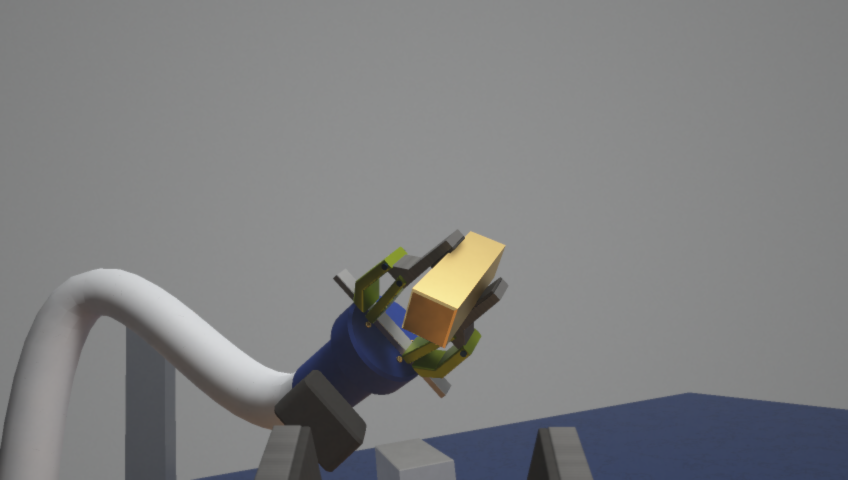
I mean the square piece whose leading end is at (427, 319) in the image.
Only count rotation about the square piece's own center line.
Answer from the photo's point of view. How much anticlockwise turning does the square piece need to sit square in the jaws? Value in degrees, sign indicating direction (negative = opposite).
-29
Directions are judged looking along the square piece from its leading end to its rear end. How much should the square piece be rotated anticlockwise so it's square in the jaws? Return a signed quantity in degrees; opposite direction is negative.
-29
